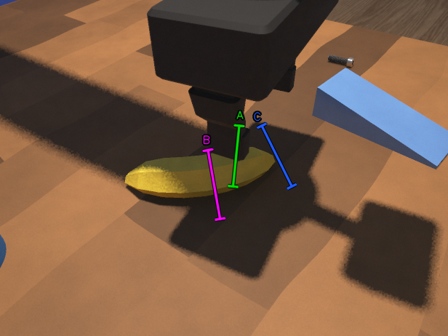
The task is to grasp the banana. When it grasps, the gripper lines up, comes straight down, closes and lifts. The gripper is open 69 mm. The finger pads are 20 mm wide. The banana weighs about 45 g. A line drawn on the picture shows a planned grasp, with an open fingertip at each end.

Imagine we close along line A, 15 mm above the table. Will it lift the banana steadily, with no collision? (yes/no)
no
